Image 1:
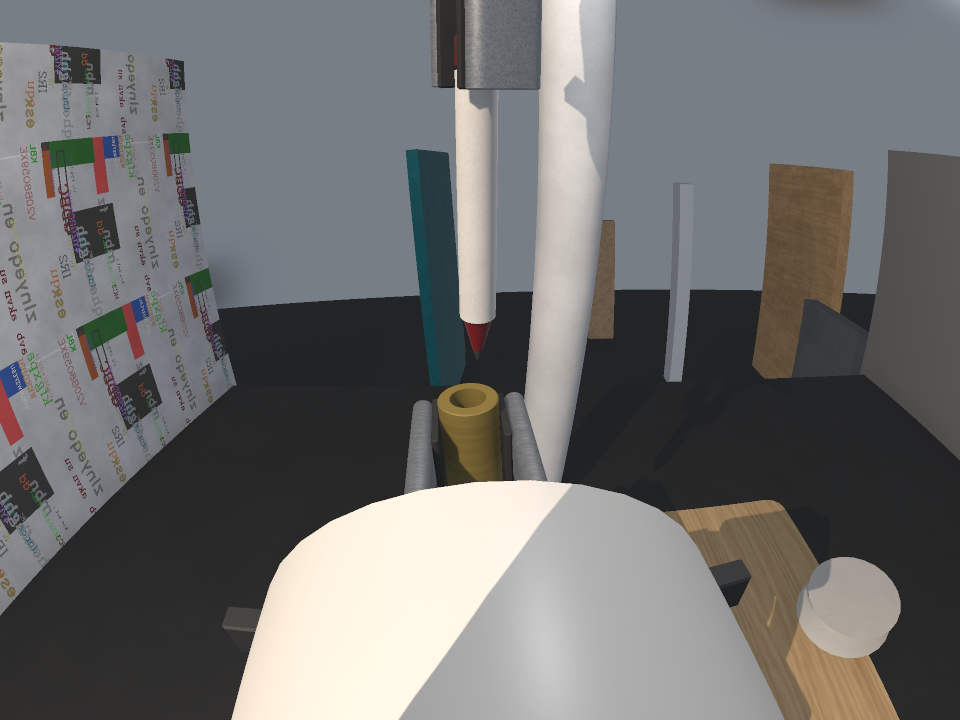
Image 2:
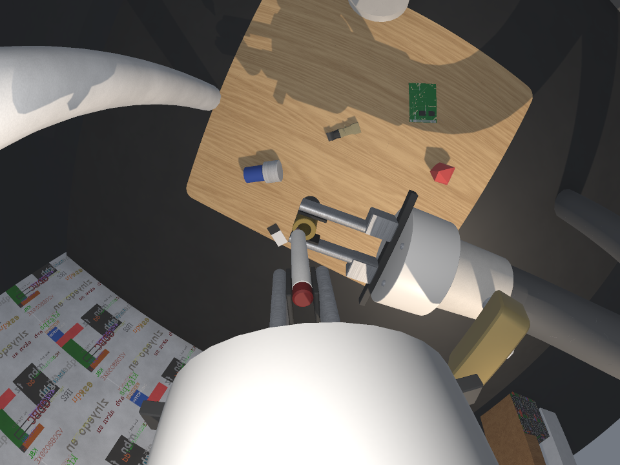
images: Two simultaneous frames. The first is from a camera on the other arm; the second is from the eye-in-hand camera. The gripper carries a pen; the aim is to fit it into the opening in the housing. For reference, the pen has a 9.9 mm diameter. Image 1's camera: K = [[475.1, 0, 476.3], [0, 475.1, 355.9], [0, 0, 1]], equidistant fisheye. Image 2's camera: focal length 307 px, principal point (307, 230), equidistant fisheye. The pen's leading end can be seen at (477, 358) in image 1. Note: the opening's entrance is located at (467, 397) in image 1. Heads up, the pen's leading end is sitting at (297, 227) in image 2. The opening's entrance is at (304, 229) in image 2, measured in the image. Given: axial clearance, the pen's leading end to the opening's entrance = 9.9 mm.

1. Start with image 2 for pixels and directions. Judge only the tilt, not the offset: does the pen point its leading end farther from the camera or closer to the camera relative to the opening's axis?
Farther
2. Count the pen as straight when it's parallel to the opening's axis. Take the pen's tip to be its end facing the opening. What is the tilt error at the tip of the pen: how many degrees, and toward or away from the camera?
3° away from the camera
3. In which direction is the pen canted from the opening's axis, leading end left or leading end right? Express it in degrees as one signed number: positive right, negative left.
-8
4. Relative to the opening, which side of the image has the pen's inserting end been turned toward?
Left
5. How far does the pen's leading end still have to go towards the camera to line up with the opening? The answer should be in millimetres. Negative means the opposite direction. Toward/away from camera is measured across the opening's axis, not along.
-4.2
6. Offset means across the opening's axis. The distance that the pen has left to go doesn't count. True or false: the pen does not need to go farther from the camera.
False
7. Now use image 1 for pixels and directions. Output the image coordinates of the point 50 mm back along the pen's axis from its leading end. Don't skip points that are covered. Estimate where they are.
(477, 189)
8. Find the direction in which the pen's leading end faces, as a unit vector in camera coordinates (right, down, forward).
[0.00, 0.82, 0.57]
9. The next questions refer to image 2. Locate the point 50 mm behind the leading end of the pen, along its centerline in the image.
(299, 260)
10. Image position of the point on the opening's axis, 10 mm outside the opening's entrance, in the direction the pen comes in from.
(302, 235)
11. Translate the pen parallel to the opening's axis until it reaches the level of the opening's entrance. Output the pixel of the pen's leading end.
(299, 222)
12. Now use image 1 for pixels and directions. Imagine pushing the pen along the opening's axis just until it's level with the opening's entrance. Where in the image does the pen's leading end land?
(480, 387)
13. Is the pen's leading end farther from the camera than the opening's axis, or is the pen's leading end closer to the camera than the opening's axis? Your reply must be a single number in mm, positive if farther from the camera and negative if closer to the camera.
+5.3
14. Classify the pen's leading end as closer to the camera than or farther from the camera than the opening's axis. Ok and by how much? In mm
Farther, 5.3 mm
